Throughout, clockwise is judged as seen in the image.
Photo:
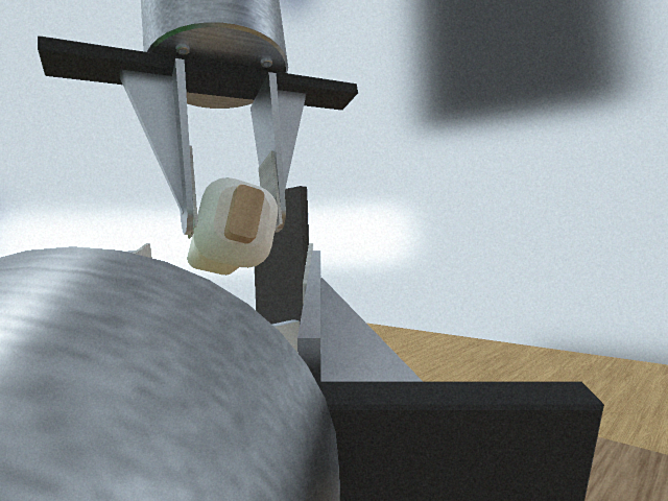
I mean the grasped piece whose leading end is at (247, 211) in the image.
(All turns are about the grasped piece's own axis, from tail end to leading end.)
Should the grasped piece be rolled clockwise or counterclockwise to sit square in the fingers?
counterclockwise
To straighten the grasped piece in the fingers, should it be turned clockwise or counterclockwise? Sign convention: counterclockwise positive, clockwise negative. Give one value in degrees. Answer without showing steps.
17
